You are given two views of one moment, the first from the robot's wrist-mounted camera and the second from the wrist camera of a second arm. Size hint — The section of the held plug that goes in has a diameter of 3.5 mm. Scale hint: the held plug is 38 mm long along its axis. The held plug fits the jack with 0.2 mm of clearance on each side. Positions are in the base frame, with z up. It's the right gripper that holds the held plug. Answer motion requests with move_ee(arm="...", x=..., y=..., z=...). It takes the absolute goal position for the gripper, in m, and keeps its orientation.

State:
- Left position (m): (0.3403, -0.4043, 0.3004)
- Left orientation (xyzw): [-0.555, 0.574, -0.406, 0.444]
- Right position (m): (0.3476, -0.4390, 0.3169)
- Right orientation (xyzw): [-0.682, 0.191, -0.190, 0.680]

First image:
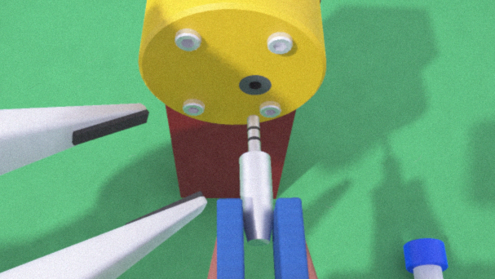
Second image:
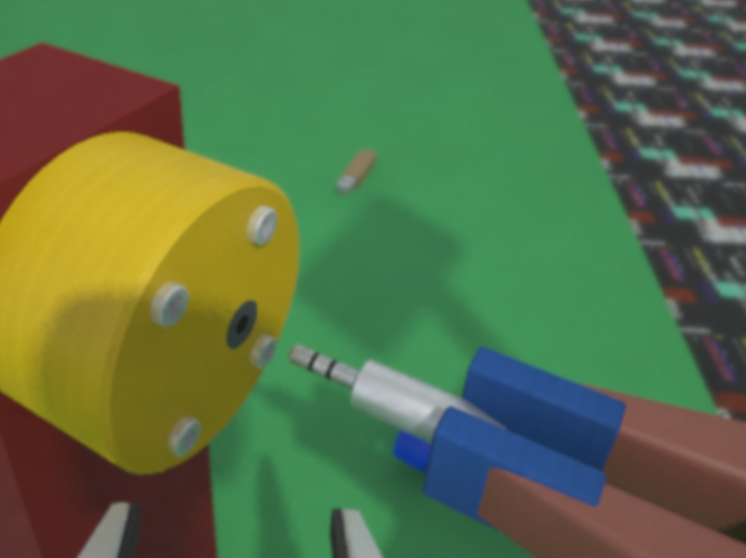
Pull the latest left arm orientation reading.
[-0.555, 0.574, -0.406, 0.444]

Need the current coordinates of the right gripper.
(0.3476, -0.4390, 0.3169)
